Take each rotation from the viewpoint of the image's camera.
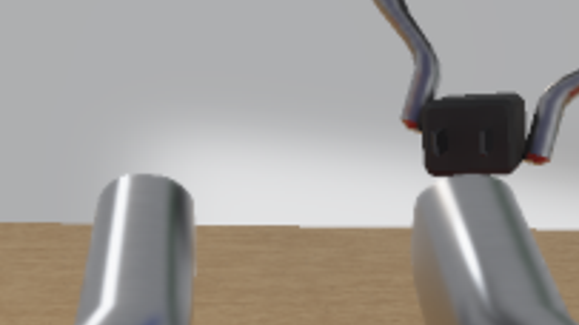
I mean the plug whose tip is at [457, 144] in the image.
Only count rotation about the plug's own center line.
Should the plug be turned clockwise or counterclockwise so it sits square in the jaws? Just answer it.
clockwise
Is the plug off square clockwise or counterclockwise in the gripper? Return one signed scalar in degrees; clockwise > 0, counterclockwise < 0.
-17.4
